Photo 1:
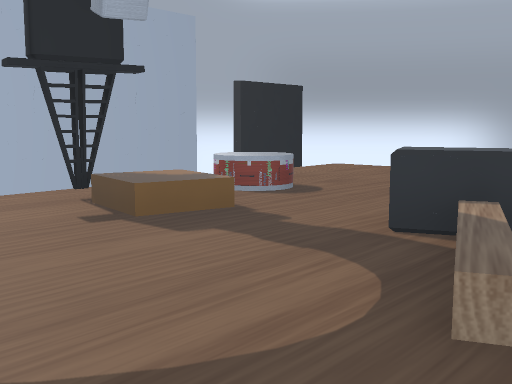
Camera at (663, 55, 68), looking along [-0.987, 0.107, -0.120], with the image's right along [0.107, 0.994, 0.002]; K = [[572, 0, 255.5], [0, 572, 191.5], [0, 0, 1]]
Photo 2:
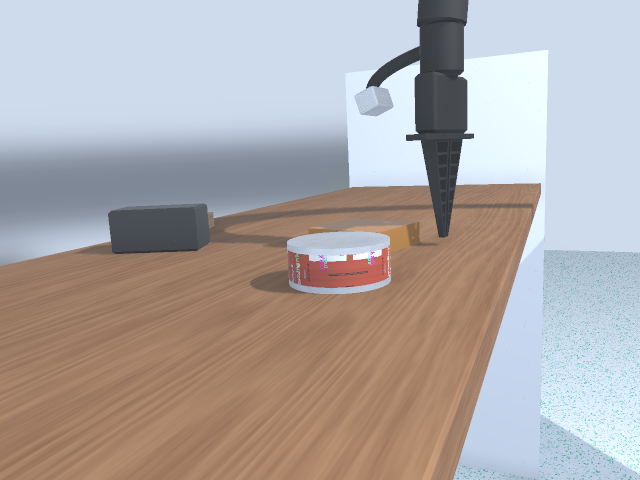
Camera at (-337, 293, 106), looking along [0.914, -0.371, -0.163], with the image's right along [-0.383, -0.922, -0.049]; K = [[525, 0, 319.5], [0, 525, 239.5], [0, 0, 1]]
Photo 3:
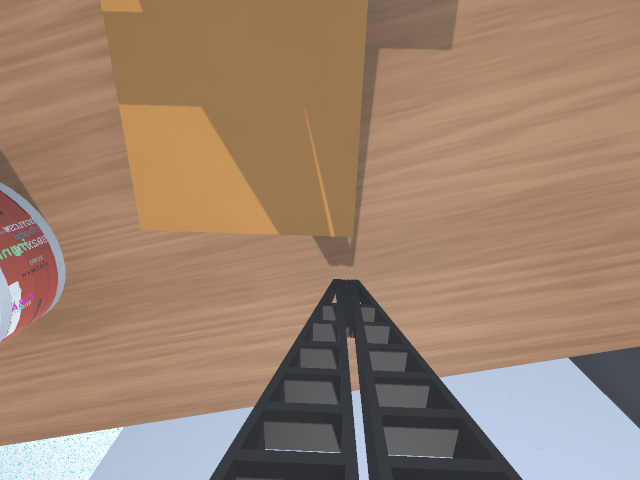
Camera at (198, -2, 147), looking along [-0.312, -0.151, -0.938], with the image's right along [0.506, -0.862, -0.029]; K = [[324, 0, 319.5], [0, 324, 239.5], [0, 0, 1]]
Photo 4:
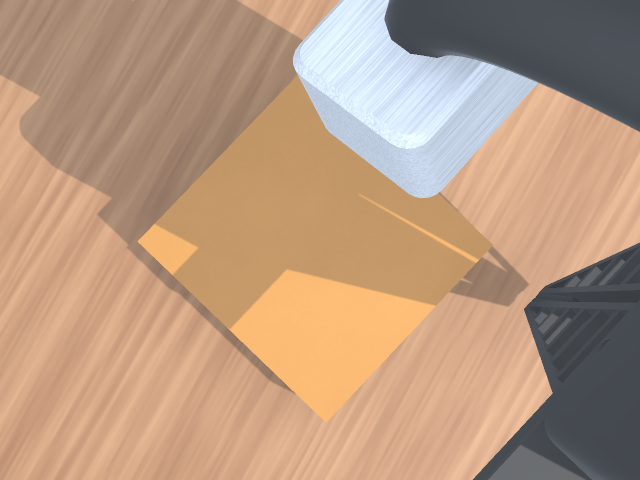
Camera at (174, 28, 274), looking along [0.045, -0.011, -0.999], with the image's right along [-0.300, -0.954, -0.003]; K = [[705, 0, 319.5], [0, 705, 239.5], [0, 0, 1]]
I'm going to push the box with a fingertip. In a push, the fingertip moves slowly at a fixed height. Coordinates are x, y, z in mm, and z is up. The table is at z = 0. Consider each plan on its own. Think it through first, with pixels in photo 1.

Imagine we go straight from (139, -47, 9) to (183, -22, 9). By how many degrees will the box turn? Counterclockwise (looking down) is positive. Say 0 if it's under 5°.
Center of mass: (160, 189)
Path: (81, 188) to (101, 194)
Looking along the push, its line passes 42 mm right of the center of mass.
Pushing on the right turns it counterclockwise.
Answer: 14

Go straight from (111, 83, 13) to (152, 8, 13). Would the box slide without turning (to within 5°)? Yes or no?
Center of mass: (160, 189)
Path: (223, 179) to (141, 185)
Looking along the push, its line passes 37 mm right of the center of mass.
Pushing on the right turns it counterclockwise.
Answer: No

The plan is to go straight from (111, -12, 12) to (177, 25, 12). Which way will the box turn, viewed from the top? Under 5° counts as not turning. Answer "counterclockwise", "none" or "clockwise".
Center of mass: (160, 189)
Path: (123, 181) to (158, 188)
Looking along the push, its line passes 1 mm left of the center of mass.
That leaves almost no lever to turn it.
Answer: none
